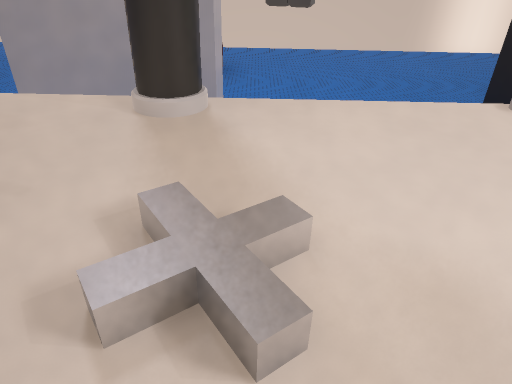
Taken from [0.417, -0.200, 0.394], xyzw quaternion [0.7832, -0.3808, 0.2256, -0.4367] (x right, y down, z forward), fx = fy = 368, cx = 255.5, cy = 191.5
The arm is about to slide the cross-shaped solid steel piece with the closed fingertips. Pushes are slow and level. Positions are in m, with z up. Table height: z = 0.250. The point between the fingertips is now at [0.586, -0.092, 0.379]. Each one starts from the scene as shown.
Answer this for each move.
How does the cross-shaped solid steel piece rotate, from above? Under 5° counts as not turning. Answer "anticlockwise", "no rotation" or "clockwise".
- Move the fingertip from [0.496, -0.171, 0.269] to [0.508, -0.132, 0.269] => no rotation
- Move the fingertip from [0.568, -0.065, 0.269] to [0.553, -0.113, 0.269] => clockwise
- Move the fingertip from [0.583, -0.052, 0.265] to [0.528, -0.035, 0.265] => anticlockwise
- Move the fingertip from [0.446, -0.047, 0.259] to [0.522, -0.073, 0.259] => clockwise
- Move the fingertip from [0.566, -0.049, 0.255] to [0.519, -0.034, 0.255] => anticlockwise
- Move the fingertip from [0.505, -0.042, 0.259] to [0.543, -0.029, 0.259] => clockwise
